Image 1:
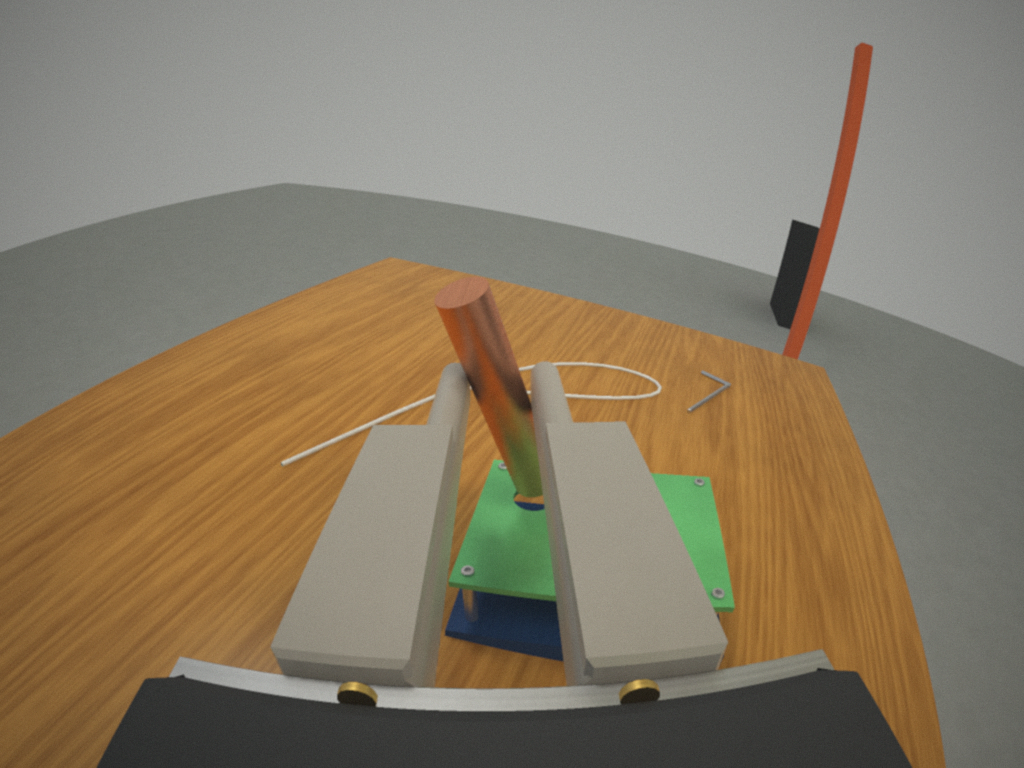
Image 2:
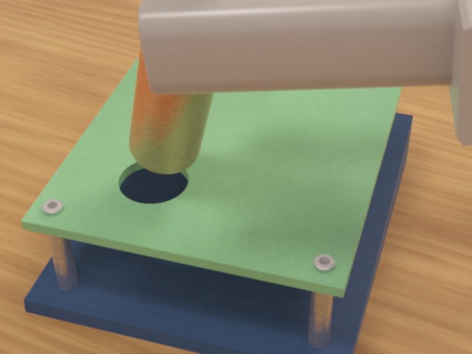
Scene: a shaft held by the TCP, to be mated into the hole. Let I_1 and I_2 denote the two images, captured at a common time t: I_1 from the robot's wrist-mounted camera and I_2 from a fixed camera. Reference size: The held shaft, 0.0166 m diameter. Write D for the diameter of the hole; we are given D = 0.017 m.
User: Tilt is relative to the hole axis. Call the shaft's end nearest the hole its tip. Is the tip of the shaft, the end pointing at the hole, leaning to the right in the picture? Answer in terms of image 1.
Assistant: Yes
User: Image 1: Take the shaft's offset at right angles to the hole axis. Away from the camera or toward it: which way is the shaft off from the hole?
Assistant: toward
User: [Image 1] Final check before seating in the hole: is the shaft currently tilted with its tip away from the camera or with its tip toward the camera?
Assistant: It is tilted with its tip 14° away from the camera.
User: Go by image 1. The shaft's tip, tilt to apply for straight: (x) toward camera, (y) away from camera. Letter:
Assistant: x
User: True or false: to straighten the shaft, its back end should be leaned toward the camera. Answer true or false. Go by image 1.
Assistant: false
